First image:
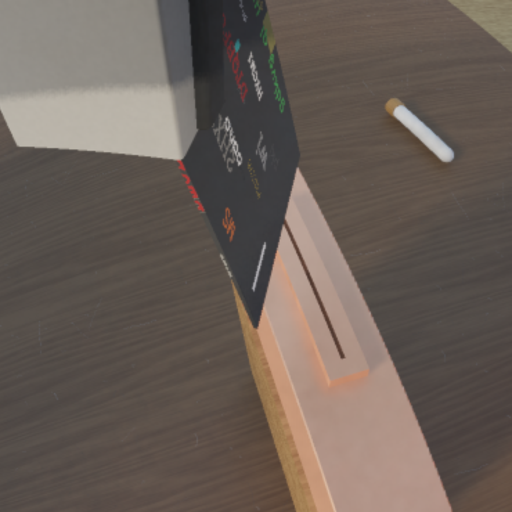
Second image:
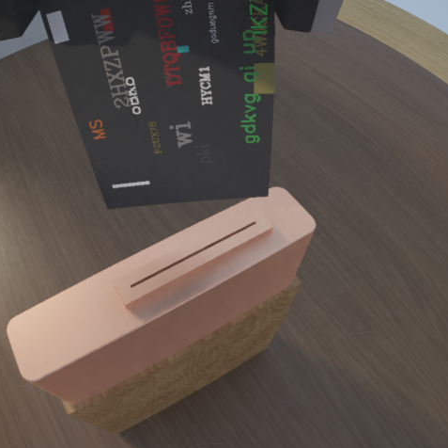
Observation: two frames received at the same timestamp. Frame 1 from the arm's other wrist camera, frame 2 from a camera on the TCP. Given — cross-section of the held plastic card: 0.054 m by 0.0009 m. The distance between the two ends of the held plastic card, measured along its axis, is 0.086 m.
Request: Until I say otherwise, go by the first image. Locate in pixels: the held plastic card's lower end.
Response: (279, 232)
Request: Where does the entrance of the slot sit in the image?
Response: (308, 276)
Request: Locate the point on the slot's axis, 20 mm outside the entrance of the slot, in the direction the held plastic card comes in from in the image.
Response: (308, 230)
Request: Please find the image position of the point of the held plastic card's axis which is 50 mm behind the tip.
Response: (230, 67)
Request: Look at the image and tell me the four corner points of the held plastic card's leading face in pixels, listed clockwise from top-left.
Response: (296, 159), (299, 159), (259, 324), (255, 323)
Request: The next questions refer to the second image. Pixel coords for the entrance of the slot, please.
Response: (196, 252)
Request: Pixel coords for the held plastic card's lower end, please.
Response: (186, 201)
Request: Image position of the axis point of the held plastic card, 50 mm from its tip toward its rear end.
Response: (164, 56)
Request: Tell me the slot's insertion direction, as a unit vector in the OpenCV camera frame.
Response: [0.06, 0.50, 0.87]
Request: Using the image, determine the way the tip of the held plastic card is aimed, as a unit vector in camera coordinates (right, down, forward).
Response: [0.13, 0.58, 0.80]
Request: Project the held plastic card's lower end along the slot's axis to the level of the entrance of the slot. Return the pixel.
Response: (188, 238)
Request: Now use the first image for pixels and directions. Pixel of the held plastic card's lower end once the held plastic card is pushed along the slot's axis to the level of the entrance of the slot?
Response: (283, 280)
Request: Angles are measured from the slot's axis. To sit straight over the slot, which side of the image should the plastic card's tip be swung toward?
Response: Left
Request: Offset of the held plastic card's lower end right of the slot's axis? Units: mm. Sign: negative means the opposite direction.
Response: -7.1
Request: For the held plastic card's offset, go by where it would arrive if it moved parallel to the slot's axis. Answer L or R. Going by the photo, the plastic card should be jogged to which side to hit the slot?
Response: R
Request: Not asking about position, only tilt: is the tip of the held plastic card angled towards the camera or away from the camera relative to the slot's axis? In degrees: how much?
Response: Away, 2°
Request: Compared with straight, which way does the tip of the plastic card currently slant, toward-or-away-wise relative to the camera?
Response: Away from the camera
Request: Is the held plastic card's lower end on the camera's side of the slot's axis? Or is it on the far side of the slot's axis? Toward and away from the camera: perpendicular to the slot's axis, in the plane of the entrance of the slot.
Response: Camera's side
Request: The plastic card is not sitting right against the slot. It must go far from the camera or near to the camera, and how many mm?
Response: Far from the camera, by 1.2 mm.
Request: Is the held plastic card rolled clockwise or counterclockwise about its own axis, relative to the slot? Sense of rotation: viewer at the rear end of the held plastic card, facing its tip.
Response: Clockwise
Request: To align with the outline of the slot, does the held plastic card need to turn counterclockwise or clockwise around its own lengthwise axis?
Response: Counterclockwise
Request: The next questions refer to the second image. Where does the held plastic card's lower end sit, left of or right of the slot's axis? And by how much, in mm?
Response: Left, 2.7 mm
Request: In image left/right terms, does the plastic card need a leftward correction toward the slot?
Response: No
